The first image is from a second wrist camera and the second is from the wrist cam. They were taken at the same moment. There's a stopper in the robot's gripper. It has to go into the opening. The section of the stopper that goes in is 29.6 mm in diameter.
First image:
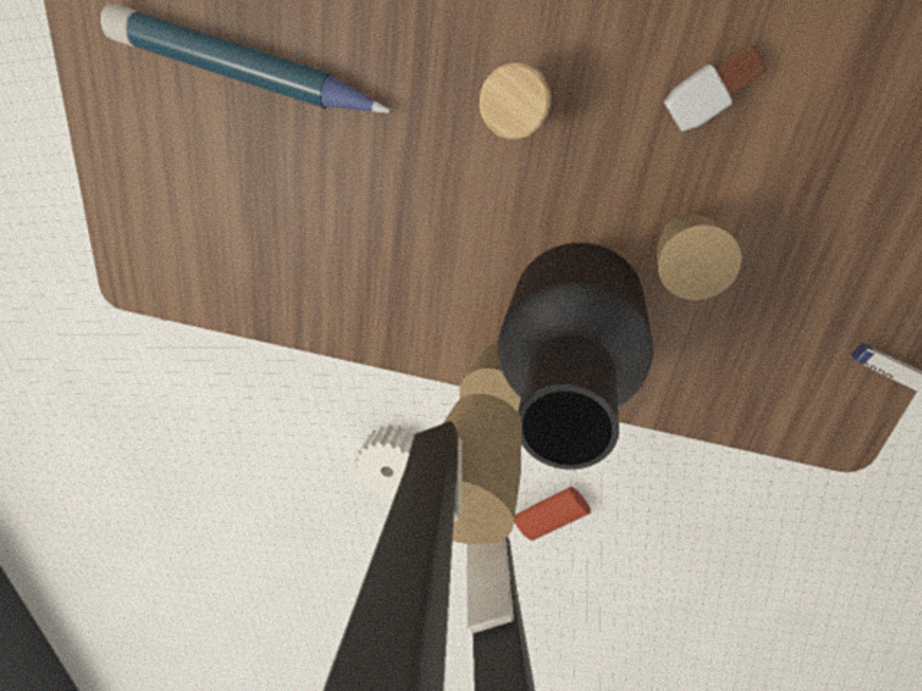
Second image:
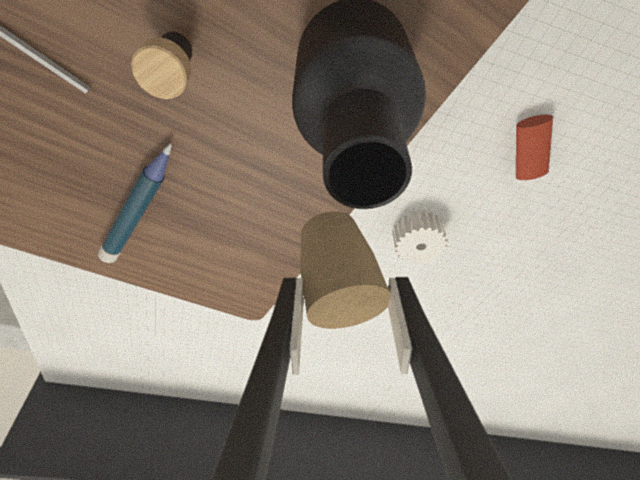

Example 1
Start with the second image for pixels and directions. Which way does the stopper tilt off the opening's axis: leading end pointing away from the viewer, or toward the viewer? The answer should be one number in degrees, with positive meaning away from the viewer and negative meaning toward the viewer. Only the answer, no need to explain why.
-8.6

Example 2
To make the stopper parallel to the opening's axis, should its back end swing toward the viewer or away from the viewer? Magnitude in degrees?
8.6 degrees toward

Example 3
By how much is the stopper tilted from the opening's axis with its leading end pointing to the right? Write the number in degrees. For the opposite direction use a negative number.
-10.9

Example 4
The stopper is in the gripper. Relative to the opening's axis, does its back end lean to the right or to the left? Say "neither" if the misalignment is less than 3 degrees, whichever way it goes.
right

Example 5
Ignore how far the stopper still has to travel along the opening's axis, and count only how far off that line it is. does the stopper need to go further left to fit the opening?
no

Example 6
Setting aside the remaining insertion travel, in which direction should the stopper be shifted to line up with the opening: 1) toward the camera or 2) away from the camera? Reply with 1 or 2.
1

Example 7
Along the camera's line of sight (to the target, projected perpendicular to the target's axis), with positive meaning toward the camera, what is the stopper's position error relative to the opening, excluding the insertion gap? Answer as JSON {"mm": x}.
{"mm": -20.5}
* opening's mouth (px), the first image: (566, 429)
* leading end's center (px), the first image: (486, 419)
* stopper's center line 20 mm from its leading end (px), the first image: (472, 466)
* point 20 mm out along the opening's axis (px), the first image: (563, 466)
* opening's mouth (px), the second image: (367, 176)
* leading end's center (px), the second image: (328, 230)
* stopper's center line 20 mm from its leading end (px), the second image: (339, 270)
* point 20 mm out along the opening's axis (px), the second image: (371, 210)
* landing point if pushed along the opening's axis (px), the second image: (328, 218)
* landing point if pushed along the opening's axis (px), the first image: (490, 407)
